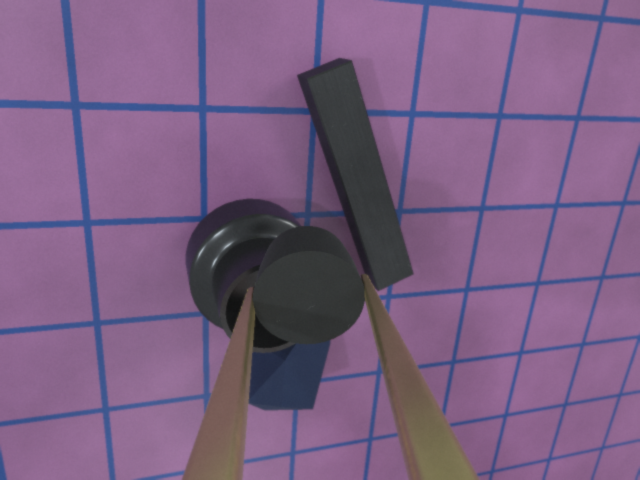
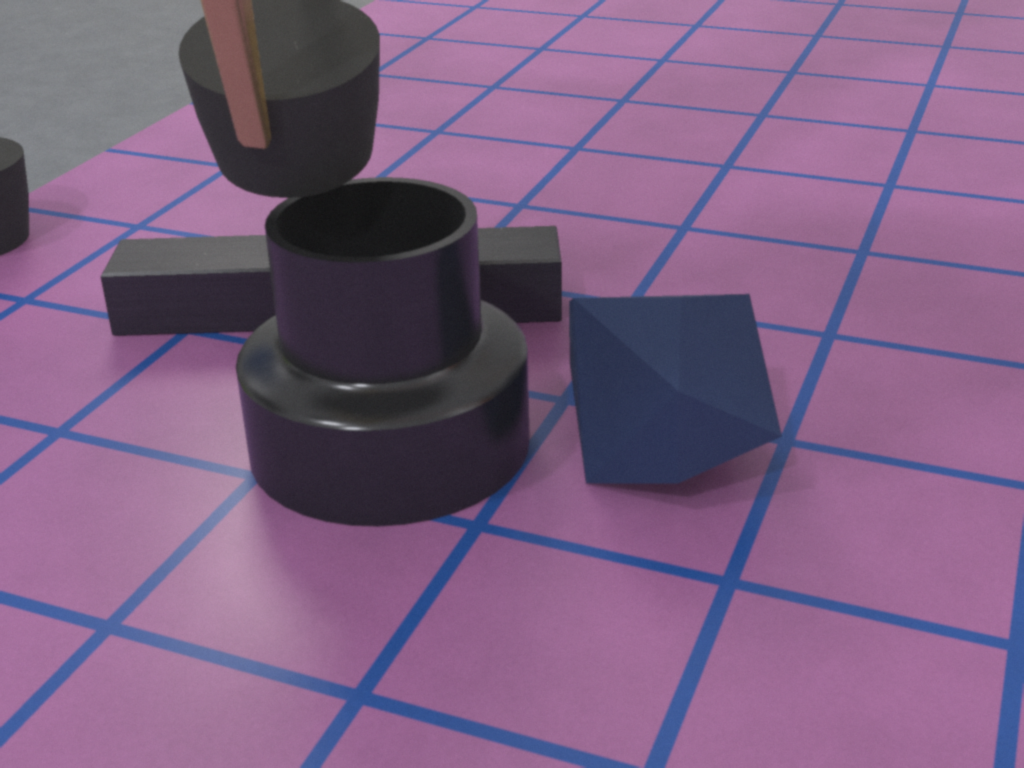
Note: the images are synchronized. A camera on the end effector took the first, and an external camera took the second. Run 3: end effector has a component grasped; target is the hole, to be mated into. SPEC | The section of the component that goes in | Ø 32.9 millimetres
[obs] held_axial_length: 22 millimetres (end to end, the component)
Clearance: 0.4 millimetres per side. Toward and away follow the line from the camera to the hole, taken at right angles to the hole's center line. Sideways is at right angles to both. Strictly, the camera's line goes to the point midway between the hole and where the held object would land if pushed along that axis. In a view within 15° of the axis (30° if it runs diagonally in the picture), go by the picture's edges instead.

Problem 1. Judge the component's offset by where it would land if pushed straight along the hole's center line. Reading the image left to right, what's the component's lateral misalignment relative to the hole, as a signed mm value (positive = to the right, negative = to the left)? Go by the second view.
-12.5 mm

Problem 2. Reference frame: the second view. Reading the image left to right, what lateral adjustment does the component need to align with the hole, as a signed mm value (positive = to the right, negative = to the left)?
+12.5 mm

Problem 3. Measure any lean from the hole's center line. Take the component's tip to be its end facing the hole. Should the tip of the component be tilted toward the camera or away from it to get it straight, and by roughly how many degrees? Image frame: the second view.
Toward the camera, 15°

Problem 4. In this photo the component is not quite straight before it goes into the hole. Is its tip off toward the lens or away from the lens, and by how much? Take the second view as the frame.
Away from the lens, 15°

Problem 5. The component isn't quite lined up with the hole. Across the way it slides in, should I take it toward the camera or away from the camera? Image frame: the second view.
toward
